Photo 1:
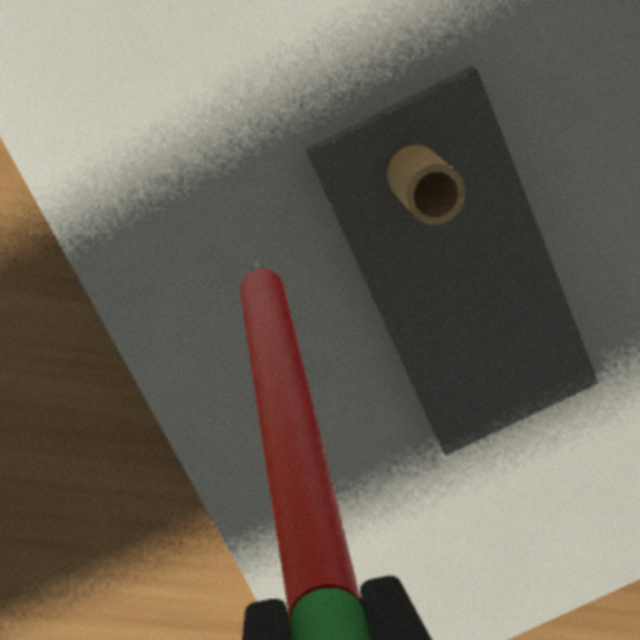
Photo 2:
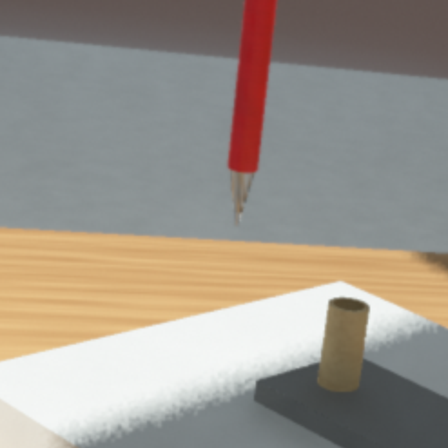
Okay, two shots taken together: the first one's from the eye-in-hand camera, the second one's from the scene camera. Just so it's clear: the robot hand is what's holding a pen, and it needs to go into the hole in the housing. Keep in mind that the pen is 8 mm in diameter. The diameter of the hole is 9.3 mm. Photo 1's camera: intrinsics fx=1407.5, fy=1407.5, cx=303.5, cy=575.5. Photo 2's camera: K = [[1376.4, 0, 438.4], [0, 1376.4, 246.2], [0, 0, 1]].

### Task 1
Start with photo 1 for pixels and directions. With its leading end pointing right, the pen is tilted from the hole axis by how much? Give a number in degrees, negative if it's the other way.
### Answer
1
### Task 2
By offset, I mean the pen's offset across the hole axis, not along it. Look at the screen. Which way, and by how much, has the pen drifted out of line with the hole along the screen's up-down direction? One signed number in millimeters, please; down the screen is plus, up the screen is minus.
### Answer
+7.3 mm
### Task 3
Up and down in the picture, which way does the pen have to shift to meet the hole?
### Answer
Up
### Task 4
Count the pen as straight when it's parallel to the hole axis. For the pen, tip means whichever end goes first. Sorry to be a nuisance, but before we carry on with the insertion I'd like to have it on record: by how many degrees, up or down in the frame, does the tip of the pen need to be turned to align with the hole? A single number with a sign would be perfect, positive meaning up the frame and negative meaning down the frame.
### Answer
-3°
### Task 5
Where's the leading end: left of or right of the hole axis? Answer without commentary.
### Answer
left
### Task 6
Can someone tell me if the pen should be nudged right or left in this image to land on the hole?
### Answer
It should be nudged right.
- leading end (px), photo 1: [256, 264]
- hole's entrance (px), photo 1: [435, 194]
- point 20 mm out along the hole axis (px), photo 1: [455, 214]
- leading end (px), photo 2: [236, 225]
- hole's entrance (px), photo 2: [349, 304]
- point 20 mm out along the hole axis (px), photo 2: [358, 238]
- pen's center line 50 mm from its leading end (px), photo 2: [256, 40]
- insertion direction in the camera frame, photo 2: [-0.15, 0.94, 0.30]
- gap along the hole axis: 0.0263 m
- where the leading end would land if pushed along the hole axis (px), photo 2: [226, 317]
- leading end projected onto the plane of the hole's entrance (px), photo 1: [247, 235]
